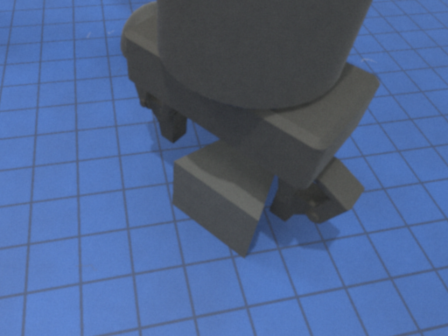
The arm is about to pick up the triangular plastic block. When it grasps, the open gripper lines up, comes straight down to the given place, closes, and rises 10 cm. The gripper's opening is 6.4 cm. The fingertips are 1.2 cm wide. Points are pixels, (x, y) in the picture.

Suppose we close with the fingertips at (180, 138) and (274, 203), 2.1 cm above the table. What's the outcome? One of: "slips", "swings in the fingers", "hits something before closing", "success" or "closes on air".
success
